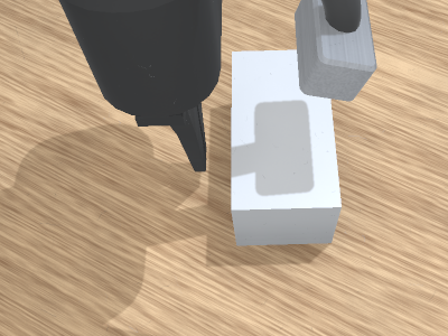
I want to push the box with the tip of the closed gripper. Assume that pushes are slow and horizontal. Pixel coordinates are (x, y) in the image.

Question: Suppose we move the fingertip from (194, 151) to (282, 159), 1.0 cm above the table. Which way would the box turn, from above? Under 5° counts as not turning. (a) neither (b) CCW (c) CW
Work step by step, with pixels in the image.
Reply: In the image, it goes mostly right.
The center of mass is at (281, 146). Projected to the push's height, it's at (281, 159).
The push's line passes through the center of mass.
Pushing right, through the center of mass, slides it with almost no turn.
Answer: a
